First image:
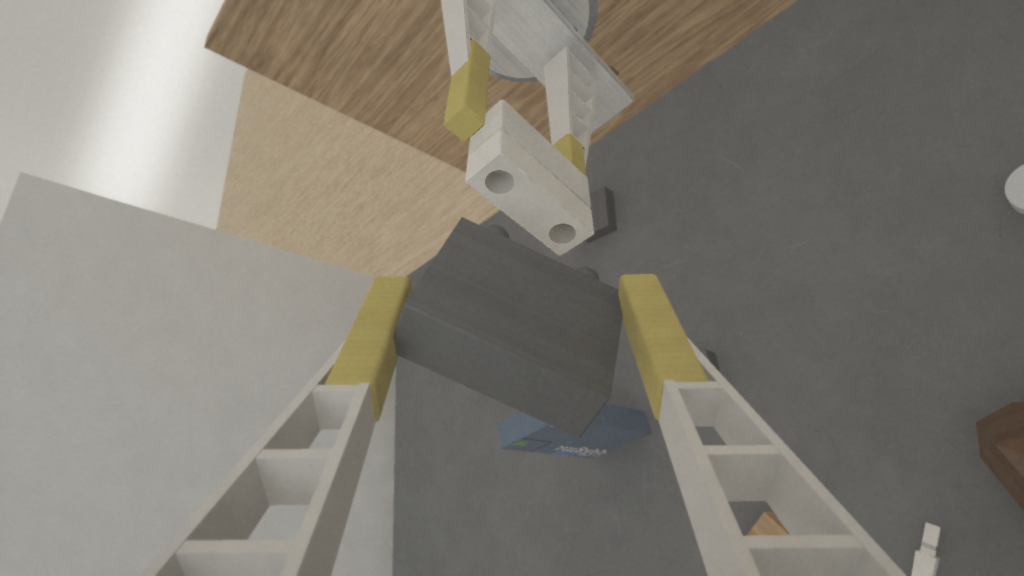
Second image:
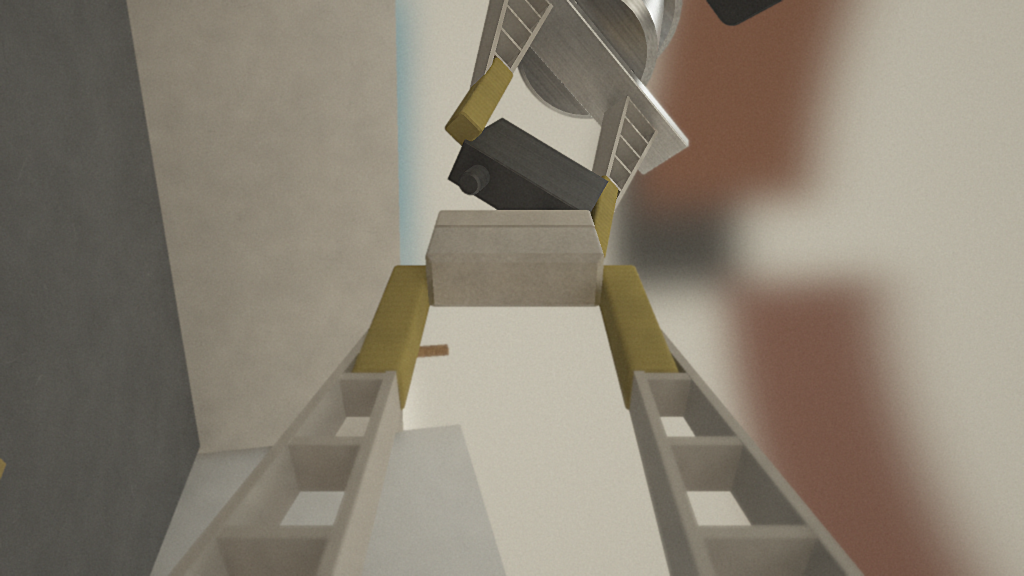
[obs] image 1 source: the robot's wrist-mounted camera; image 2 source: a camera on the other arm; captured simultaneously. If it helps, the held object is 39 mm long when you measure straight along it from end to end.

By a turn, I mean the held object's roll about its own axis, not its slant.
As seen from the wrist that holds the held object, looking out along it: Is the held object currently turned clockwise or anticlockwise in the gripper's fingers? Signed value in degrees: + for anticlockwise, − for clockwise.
-21
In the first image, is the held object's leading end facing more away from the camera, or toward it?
Away
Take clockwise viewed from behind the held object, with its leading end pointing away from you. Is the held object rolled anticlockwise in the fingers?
No
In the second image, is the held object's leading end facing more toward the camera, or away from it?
Toward
